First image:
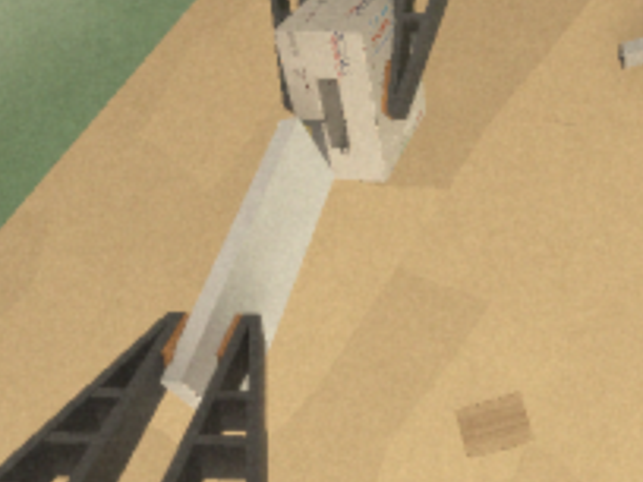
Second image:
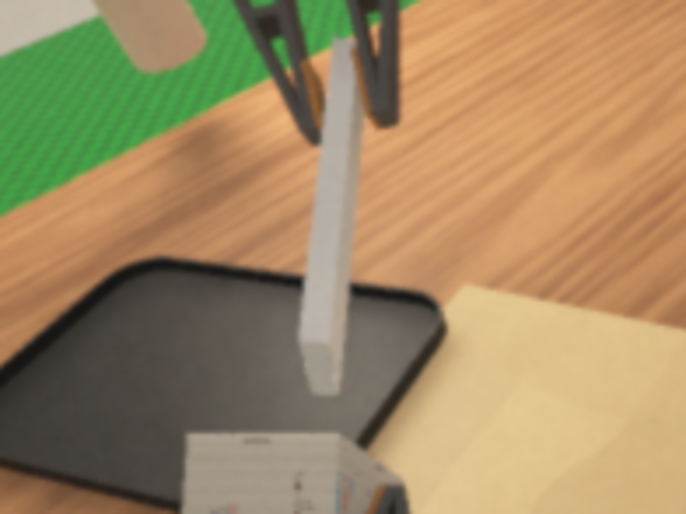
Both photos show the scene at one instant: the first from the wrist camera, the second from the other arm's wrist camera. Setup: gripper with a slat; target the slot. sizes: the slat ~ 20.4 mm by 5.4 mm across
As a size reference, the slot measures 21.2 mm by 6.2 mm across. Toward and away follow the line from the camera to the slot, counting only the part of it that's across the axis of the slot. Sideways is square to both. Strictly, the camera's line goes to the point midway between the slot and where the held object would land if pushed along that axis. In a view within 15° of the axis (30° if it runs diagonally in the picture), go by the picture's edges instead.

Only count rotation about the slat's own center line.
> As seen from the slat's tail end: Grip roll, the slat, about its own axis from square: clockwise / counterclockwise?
Counterclockwise

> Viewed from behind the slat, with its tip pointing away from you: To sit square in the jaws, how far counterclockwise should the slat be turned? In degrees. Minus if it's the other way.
-19

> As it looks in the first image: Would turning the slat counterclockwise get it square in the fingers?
No

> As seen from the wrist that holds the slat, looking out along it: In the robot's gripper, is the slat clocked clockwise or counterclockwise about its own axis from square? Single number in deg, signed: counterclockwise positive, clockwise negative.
19
